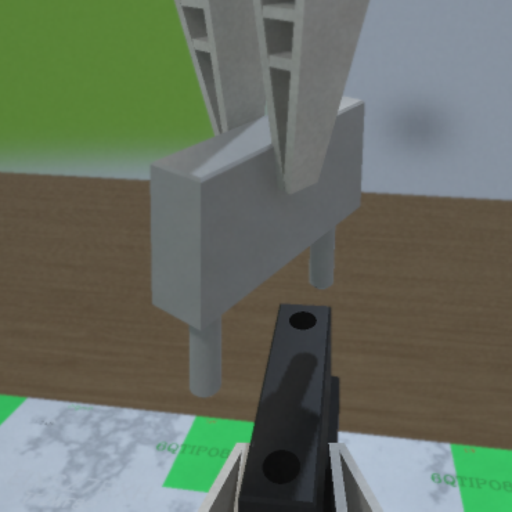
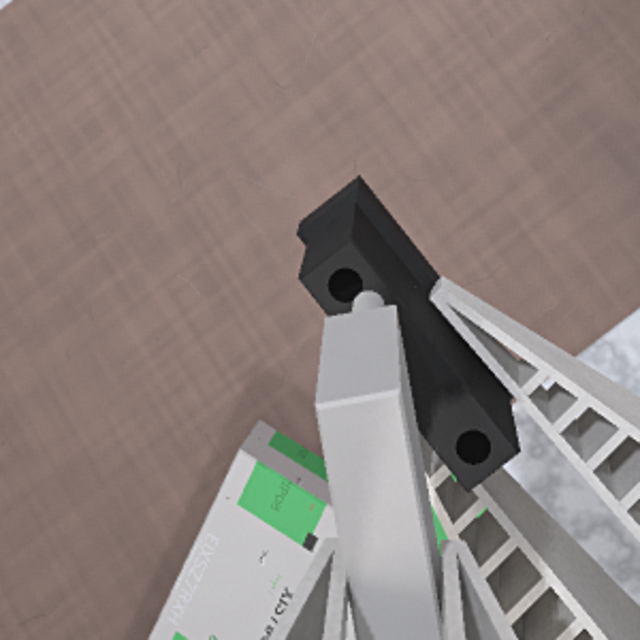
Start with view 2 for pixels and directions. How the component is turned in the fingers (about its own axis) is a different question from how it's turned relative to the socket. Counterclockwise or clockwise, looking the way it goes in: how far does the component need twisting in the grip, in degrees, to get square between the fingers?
clockwise, 11 degrees
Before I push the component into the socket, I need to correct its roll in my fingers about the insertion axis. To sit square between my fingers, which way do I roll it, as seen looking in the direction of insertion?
Clockwise
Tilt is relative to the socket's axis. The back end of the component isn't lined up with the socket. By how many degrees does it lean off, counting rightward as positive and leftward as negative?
+2°
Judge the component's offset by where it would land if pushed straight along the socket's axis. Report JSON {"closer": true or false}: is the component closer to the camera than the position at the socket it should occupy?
{"closer": false}
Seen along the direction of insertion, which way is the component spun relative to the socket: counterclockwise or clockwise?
It's spun clockwise.
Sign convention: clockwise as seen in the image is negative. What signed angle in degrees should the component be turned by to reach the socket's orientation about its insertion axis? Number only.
28
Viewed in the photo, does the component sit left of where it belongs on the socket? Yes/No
Yes
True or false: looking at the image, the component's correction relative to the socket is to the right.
True
